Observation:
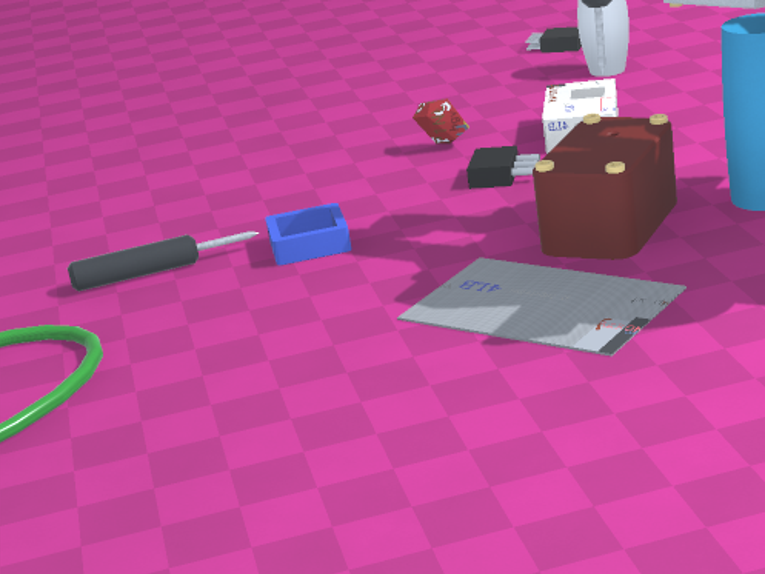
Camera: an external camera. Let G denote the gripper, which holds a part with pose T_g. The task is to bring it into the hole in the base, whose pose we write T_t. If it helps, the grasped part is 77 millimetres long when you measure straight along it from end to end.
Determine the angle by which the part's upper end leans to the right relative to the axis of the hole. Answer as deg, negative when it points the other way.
1
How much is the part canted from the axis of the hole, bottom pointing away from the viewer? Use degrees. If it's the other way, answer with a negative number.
-3
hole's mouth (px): (612, 134)
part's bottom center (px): (602, 74)
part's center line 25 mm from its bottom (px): (598, 7)
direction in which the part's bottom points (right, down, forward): [0.11, 0.91, 0.40]
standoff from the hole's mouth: 23.4 mm
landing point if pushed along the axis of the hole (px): (608, 133)
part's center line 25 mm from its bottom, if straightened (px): (596, 8)
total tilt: 3°
